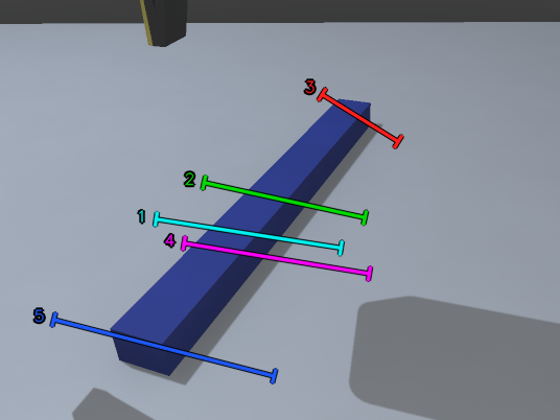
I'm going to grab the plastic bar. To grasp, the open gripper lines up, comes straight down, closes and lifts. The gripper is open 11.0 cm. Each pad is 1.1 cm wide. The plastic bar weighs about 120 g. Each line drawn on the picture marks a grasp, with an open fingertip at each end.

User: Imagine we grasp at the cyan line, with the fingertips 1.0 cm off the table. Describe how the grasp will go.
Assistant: It's held firmly, and lifts cleanly.
